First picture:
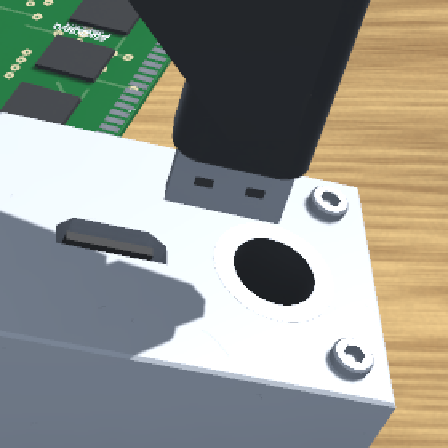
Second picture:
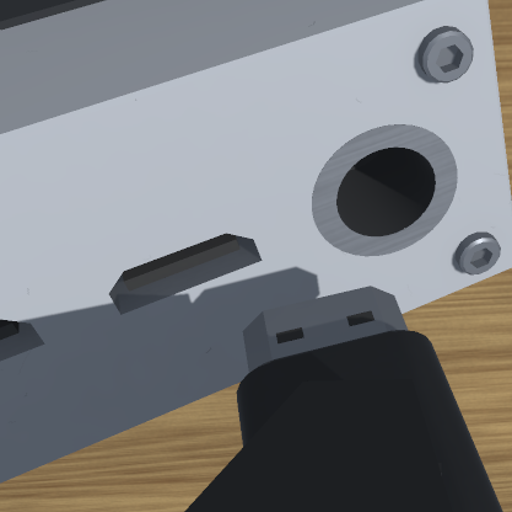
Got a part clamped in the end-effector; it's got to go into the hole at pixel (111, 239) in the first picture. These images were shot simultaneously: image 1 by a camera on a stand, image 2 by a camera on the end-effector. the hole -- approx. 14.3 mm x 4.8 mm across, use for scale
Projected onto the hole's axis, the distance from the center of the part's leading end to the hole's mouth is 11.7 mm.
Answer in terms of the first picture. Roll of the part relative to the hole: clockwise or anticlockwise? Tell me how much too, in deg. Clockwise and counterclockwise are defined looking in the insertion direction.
7.0° clockwise
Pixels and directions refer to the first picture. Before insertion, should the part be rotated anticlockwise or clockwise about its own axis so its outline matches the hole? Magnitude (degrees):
7.0° anticlockwise
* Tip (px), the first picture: (221, 201)
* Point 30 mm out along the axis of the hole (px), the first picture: (189, 64)
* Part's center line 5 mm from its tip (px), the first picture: (231, 170)
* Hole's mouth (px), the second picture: (184, 269)
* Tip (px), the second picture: (320, 314)
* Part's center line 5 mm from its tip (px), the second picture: (330, 351)
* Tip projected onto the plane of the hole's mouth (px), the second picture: (288, 243)
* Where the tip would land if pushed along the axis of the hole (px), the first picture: (190, 263)
